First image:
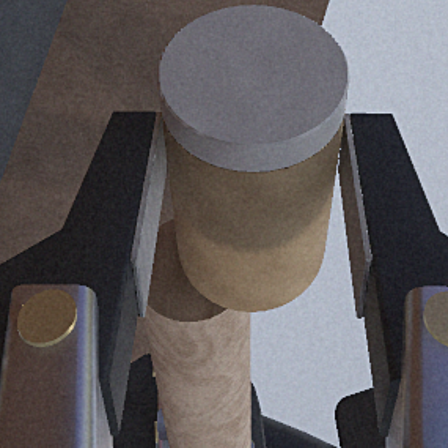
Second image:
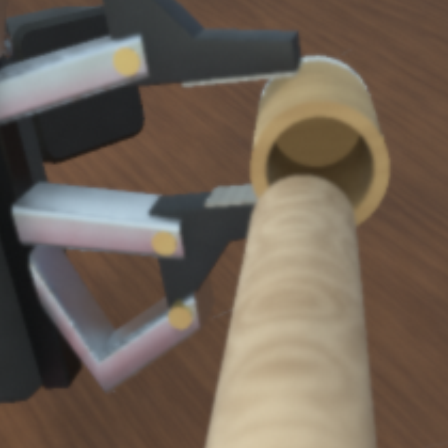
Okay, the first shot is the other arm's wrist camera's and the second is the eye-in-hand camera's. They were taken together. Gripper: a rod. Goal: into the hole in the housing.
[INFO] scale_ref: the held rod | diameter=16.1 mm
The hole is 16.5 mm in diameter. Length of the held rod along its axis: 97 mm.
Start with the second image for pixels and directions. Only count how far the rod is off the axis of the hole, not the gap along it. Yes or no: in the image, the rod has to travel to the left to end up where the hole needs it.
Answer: No
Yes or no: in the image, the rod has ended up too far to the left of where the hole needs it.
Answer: Yes
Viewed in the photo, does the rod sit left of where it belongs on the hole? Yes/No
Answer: Yes
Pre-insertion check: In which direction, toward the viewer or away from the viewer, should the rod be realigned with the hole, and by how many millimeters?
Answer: Toward the viewer, 8.4 mm
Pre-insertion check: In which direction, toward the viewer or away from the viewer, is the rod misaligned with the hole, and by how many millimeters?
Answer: Away from the viewer, 8.4 mm
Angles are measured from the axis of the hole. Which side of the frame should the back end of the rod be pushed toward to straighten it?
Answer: Right
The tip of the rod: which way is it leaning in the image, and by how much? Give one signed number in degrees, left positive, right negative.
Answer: -2°
